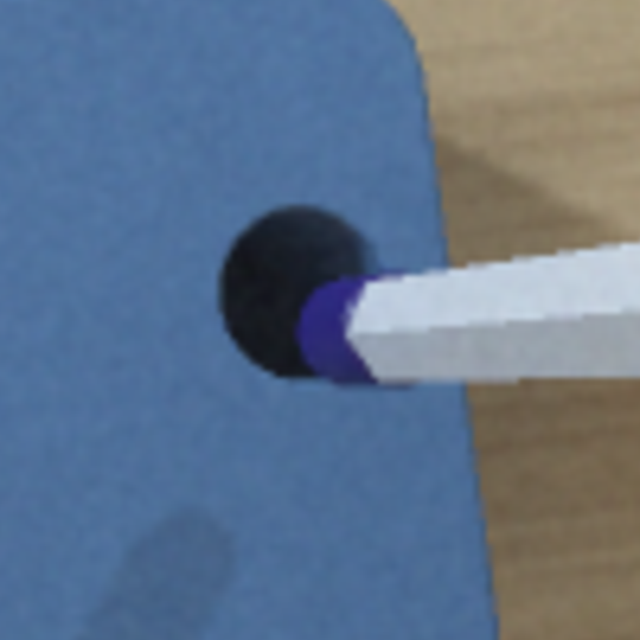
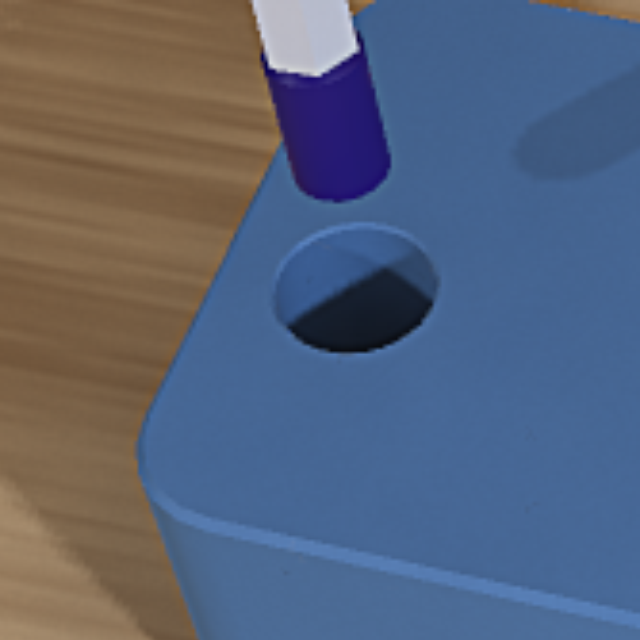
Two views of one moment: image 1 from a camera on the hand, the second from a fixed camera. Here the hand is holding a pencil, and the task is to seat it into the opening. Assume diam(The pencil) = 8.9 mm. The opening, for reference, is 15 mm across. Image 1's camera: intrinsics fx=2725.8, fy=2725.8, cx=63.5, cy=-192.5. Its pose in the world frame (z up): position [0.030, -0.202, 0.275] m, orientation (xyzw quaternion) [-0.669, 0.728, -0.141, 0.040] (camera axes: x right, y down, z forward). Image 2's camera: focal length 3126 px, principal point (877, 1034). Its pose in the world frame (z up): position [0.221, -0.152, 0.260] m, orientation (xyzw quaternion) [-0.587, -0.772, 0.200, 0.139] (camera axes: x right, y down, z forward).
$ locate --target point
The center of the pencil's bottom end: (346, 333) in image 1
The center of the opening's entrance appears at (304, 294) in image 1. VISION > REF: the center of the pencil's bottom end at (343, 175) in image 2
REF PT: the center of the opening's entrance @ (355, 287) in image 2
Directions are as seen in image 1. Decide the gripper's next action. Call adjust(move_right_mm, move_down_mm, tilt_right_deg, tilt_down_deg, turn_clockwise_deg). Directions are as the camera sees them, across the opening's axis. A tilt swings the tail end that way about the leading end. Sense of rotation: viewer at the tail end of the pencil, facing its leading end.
adjust(-1.3, -4.1, -3, -3, 0)
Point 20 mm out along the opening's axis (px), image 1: (358, 272)
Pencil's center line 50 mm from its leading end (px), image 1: (559, 315)
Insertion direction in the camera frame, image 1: [-0.13, 0.26, 0.96]
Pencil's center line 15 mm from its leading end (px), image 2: (310, 42)
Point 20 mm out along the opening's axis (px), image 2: (316, 129)
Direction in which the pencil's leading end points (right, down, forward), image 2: [0.05, 0.53, 0.85]
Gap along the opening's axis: 10 mm
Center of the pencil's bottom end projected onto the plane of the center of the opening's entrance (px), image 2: (362, 252)
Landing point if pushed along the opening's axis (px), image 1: (320, 342)
